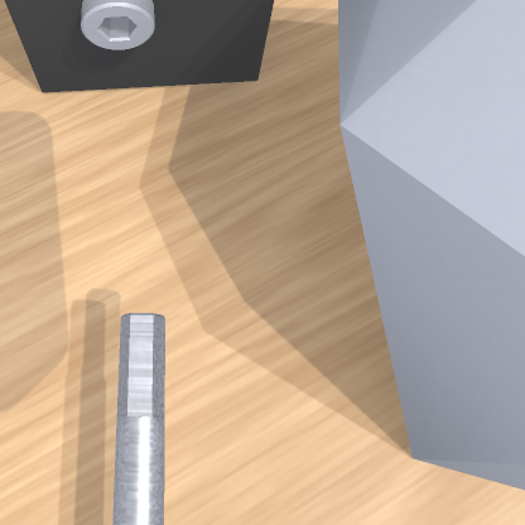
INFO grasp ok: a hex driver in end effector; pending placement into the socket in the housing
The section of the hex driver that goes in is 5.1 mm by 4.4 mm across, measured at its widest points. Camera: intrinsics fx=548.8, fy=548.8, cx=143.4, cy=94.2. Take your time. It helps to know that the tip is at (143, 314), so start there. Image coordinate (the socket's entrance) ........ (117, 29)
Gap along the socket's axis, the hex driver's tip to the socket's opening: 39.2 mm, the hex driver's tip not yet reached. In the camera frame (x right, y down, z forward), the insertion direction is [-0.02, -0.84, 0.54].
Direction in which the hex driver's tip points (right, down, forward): [0.02, -0.89, 0.45]
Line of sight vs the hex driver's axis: 85 degrees
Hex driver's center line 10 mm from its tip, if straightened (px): (145, 415)
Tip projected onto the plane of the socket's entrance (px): (137, 43)
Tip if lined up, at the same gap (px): (117, 308)

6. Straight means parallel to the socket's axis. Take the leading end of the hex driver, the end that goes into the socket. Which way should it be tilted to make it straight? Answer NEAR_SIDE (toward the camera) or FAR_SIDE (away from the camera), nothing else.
FAR_SIDE

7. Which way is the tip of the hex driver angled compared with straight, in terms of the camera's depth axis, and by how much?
Toward the camera, 6°

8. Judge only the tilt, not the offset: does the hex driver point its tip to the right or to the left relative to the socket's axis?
Right

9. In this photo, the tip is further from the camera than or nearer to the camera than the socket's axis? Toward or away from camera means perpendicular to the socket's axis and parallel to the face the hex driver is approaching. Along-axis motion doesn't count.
Further

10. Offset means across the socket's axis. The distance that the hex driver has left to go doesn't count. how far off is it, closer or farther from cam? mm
farther, 3 mm

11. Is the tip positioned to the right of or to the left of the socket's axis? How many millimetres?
3 mm right

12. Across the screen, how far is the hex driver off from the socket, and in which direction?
3 mm to the right
